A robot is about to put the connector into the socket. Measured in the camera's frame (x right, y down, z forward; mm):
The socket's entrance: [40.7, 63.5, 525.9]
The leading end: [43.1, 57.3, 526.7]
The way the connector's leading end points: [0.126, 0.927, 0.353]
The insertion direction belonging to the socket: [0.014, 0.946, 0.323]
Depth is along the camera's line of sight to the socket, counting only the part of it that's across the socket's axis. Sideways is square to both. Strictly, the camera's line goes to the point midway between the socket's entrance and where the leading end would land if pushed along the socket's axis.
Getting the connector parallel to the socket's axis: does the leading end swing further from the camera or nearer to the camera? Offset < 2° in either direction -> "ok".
nearer
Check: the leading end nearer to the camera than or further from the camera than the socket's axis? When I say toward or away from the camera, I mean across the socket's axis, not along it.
further
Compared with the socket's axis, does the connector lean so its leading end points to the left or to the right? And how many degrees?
right, 6°
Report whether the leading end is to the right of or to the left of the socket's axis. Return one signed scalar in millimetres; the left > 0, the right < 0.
-2.2
